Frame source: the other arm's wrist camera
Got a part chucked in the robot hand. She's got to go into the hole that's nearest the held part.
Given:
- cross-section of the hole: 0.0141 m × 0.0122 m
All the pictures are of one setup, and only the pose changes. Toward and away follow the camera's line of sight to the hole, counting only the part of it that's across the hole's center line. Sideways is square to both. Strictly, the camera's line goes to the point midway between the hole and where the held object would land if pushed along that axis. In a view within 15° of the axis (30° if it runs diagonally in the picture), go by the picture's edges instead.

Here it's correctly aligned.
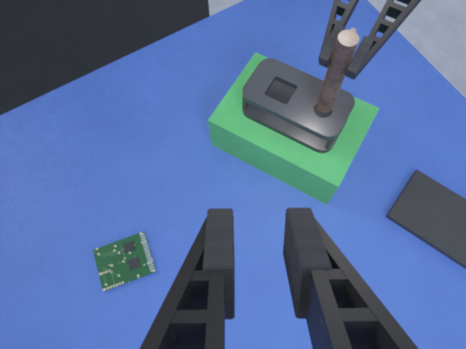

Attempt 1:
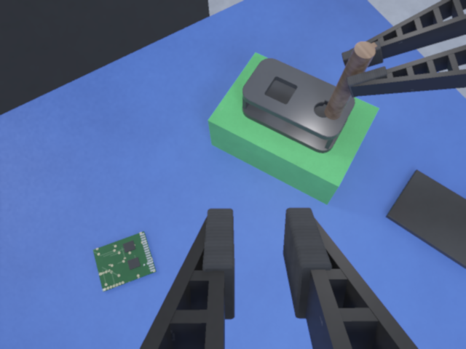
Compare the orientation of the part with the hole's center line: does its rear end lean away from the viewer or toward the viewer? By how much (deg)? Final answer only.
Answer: 0 degrees
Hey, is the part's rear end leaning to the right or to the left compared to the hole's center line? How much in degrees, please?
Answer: 3 degrees right
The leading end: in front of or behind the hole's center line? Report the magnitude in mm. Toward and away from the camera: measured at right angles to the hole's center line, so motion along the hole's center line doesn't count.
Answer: 1 mm in front
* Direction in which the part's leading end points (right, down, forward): [-0.03, 0.37, 0.93]
